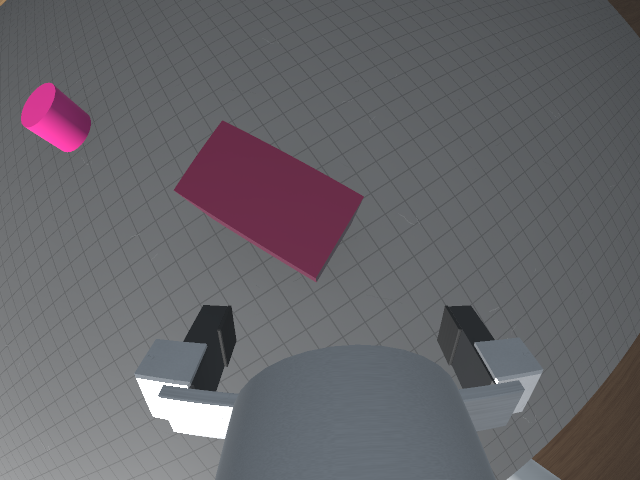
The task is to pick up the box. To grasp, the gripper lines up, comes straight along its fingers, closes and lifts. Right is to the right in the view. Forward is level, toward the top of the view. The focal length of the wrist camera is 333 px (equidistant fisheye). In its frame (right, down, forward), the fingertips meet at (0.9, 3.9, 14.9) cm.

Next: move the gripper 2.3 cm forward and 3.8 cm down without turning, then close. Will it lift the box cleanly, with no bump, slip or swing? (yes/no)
no

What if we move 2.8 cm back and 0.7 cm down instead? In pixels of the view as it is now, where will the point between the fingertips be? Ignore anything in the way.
(338, 381)

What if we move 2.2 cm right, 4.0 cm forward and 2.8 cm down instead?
(375, 247)

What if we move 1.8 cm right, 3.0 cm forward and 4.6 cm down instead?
(363, 269)

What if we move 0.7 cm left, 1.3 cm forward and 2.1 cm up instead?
(325, 298)
